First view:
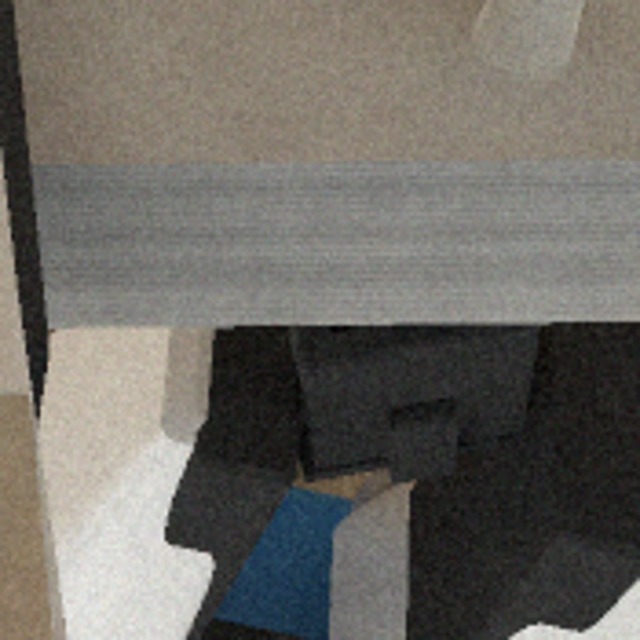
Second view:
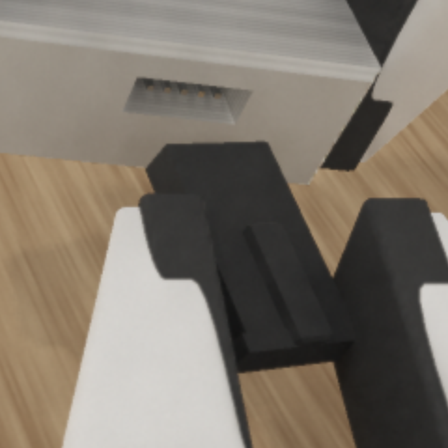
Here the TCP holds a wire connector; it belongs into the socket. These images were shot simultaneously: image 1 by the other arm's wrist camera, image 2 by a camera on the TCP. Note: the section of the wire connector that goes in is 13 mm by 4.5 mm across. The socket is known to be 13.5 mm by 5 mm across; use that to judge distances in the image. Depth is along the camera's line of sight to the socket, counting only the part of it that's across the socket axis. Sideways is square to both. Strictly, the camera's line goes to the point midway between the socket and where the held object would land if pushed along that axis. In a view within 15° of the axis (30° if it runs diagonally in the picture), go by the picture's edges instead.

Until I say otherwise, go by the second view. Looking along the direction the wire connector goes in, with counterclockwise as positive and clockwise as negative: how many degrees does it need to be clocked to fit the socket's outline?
5°
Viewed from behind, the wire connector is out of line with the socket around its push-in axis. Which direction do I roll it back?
Counterclockwise
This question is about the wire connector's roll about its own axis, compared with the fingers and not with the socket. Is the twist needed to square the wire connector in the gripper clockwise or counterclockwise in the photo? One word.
counterclockwise
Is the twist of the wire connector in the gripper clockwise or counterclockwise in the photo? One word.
clockwise
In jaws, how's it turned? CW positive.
+19°
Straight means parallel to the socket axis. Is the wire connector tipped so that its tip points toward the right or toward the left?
Its tip points toward the left.
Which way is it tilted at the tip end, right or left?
left
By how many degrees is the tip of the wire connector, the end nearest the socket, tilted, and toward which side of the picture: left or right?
5° to the left
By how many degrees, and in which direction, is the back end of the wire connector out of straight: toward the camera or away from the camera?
17°, away from the camera
